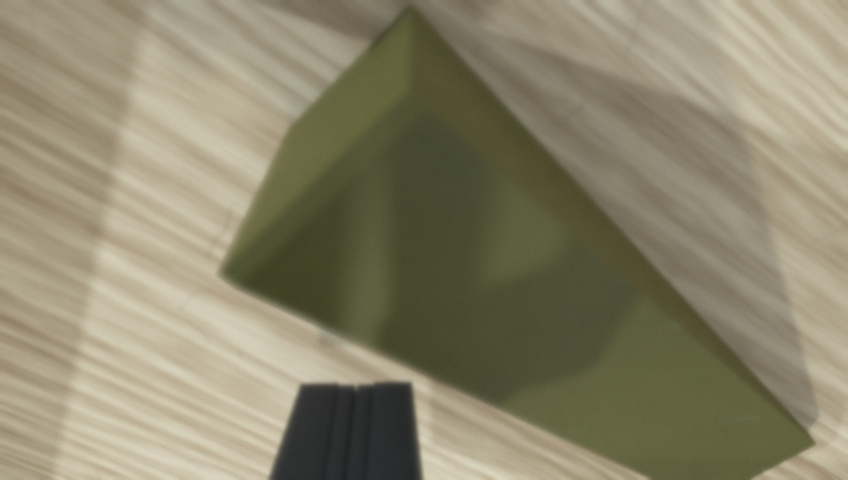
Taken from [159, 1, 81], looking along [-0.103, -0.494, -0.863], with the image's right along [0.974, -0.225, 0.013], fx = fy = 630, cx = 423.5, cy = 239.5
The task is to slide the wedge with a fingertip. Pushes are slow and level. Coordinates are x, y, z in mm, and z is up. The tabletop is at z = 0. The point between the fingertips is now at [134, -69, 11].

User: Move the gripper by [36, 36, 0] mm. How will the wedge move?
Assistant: It slides, and turns clockwise by about 30° (seen from above).

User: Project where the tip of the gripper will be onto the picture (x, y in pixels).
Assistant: [564, 166]

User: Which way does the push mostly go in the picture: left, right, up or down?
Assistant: up

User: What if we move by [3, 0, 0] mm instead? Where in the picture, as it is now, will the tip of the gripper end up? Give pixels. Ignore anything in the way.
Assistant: [380, 419]
